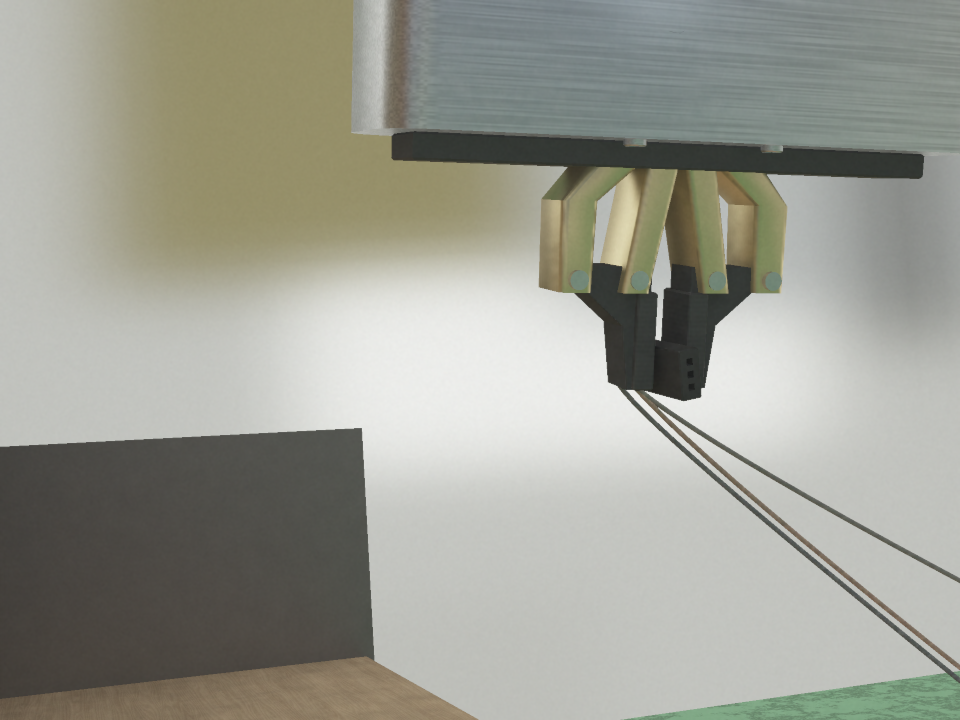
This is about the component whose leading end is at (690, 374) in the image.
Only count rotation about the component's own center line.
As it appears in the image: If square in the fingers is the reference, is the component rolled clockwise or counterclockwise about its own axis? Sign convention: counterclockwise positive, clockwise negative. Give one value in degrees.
8
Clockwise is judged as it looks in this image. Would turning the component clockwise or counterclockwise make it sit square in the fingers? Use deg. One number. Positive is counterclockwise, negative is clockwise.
-8
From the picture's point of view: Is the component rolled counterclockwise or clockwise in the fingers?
counterclockwise
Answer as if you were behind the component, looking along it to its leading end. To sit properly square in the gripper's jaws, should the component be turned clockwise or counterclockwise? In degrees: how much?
counterclockwise, 8°
